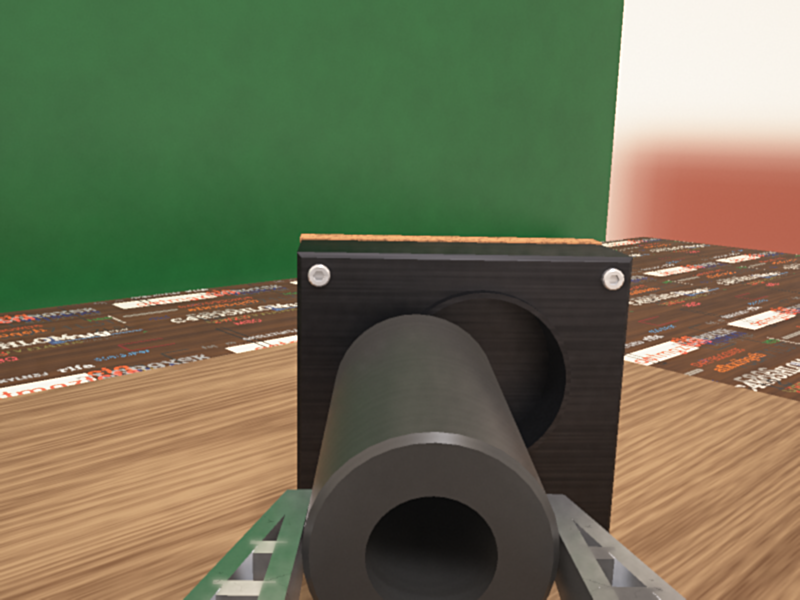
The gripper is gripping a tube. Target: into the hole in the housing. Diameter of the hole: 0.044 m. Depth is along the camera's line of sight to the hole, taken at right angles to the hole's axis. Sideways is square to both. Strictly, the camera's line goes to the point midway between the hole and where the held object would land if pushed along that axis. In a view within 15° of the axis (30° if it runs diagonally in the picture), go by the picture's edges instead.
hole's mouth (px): [480, 383]
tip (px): [414, 392]
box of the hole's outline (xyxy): [395, 299, 565, 463]
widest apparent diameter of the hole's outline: 173 px
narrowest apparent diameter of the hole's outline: 163 px
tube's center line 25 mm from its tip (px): [418, 431]
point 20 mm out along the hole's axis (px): [496, 409]
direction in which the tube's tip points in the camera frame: [-0.01, -0.21, 0.98]
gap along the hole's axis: 9.9 mm
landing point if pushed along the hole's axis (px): [411, 380]
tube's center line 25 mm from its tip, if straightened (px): [426, 430]
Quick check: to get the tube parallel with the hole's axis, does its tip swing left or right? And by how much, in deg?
4 deg left
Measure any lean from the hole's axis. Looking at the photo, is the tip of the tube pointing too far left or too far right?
It's pointing too far right.
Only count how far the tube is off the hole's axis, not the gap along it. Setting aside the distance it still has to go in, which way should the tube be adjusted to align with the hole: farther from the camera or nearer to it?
Farther
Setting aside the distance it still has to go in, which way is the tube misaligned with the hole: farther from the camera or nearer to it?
Nearer
